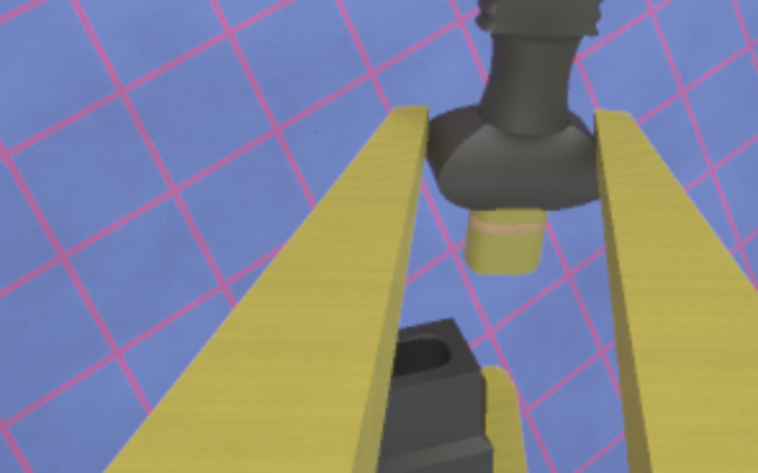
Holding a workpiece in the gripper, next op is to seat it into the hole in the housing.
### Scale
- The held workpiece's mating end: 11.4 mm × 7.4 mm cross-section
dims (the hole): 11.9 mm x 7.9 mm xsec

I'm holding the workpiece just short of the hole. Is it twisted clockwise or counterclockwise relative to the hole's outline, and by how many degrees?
Clockwise, 6 degrees.
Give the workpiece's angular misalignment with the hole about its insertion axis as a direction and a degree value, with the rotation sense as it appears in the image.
clockwise 6 deg
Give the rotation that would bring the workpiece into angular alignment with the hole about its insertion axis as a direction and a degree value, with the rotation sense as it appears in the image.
anticlockwise 6 deg
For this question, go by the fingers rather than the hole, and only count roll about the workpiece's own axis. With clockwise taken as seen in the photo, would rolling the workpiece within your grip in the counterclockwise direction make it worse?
Yes
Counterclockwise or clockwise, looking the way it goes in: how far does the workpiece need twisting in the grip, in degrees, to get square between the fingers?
clockwise, 16 degrees
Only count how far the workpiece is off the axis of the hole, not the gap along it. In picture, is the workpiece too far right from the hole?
Yes
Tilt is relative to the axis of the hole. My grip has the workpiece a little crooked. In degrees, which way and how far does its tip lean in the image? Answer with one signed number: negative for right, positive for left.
7°
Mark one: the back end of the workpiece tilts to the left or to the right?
right
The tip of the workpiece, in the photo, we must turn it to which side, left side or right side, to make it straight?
right
